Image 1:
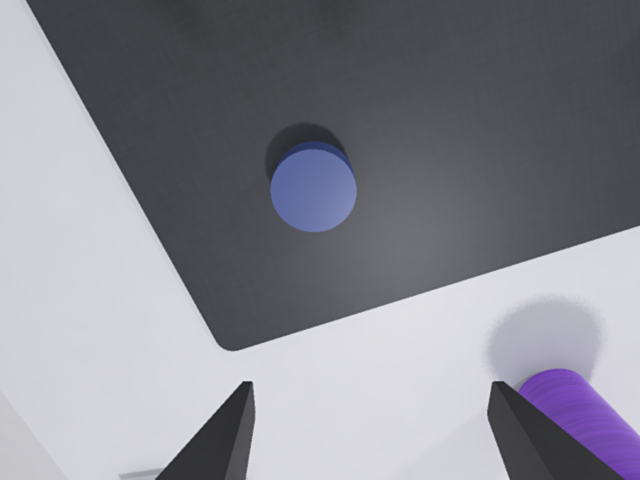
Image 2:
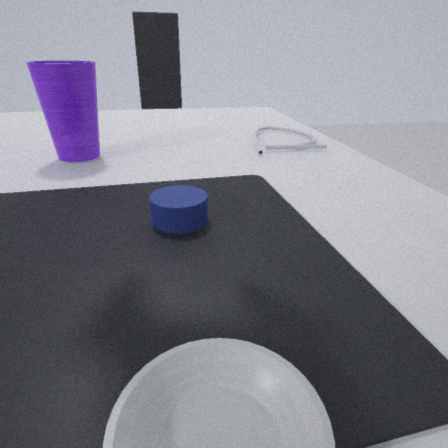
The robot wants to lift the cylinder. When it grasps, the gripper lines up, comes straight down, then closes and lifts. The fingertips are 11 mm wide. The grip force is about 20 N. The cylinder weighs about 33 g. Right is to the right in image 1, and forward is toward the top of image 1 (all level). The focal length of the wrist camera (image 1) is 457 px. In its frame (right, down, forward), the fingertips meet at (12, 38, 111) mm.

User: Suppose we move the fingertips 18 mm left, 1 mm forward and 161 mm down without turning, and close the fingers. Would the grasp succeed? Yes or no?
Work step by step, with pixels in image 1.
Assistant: Open fingertips: (264, 194) and (365, 193)
Their height above the table: 9 mm
Way in: clear.
The fingers overlap it by 12 mm from their tips.
Width at the pads: 45 mm
Once gripped, the pads press on it head-on.
Weight: about 33 g
Center of mass: (314, 186), 5 mm horizontally from the middle of where it's gripped
The pads can hold that.
Answer: Yes

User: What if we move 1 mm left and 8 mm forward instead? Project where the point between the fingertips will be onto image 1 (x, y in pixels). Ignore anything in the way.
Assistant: (369, 370)
